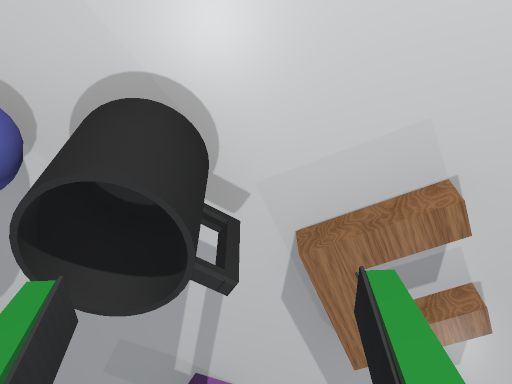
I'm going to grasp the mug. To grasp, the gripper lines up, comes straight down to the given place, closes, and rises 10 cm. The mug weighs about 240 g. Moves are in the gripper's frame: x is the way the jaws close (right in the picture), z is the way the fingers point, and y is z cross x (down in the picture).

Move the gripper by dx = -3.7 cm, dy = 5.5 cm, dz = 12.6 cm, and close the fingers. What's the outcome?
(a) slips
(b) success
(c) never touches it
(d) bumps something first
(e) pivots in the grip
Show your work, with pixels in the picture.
Open fingertips: (106, 199) and (223, 195)
Their height above the table: 6.2 cm
Way in: clear.
The fingers overlap it by 2.8 cm from their tips.
Width at the pads: 0.8 cm
Once gripped, the pads press on it head-on.
Weight: about 240 g
Center of mass: (138, 198), 3.7 cm horizontally from the middle of where it's gripped
The pads can hold that.
Answer: b

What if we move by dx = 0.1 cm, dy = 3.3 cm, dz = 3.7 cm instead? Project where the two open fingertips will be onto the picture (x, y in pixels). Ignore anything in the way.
(137, 289) and (326, 283)

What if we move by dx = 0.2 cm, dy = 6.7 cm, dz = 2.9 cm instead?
(154, 378) and (328, 372)

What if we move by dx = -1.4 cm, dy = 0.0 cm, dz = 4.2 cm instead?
(71, 194) and (279, 187)
